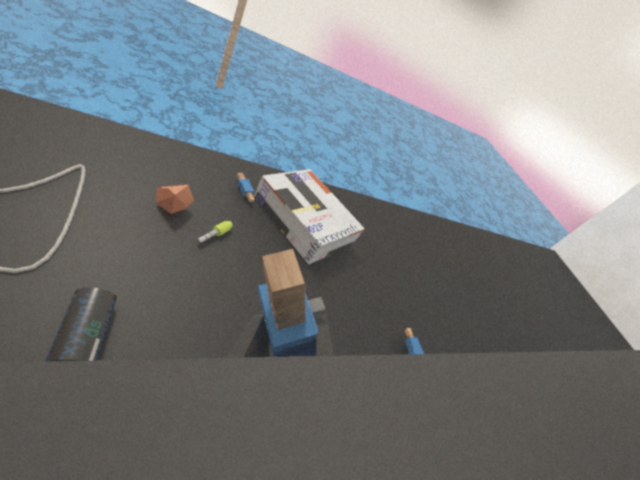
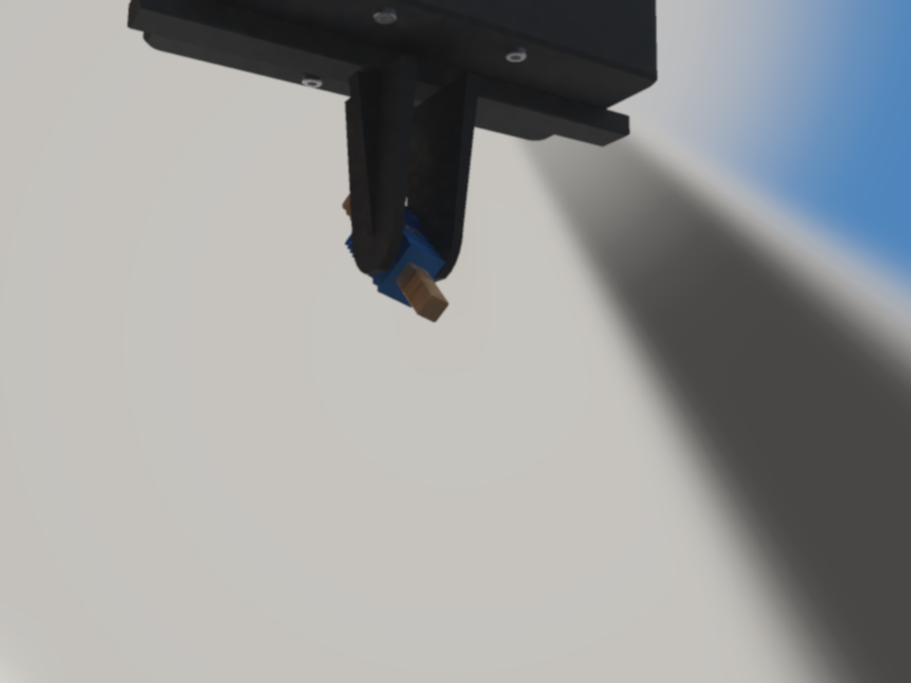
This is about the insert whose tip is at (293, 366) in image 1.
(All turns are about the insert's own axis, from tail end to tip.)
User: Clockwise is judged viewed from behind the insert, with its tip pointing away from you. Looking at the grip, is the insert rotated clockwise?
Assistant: no

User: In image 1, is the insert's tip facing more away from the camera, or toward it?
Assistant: away

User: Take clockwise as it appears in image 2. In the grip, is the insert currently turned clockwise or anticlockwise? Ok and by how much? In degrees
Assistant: clockwise, 17°

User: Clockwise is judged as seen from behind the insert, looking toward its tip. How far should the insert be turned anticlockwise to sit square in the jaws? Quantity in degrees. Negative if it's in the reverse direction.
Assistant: -17
